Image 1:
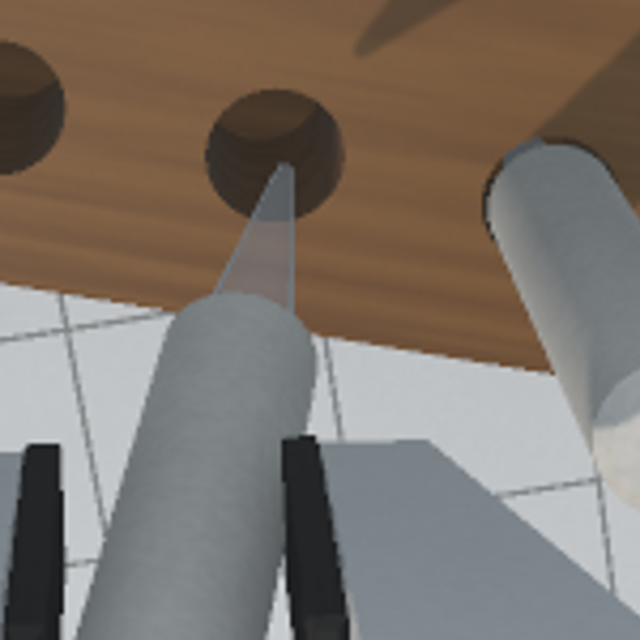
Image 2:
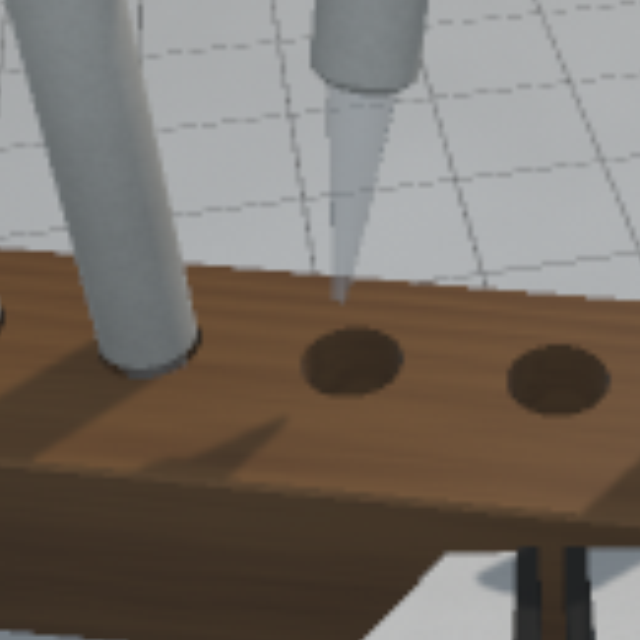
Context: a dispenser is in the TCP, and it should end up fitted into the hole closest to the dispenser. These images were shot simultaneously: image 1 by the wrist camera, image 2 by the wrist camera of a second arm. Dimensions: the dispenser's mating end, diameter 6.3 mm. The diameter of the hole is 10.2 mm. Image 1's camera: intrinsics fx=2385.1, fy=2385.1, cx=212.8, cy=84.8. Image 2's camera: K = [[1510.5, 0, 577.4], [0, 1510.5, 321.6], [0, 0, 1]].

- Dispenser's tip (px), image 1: x=285, y=172
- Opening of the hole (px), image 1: x=275, y=156
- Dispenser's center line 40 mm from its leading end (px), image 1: x=195, y=540
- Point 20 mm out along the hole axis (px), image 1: x=291, y=245
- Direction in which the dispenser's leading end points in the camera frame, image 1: [0.15, -0.46, 0.87]
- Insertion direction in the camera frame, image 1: [-0.03, -0.26, 0.97]
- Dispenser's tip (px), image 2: x=339, y=299
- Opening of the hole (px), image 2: x=351, y=361
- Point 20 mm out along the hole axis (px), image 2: x=331, y=198
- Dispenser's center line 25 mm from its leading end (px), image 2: x=367, y=43
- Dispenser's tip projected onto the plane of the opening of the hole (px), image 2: x=349, y=373
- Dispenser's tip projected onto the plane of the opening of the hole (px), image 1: x=277, y=133

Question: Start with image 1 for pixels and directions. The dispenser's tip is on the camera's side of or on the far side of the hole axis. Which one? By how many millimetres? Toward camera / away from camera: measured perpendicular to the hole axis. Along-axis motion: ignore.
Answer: Camera's side, 1.6 mm

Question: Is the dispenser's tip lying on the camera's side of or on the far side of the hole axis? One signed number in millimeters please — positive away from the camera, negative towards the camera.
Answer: -1.6

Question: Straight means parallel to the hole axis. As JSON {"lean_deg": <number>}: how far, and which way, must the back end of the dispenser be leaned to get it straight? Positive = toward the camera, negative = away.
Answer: {"lean_deg": 11}

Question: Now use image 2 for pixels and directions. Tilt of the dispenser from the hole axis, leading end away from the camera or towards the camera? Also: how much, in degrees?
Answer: Towards, 12°

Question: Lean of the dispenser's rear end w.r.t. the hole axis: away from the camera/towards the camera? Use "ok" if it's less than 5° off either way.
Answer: Away
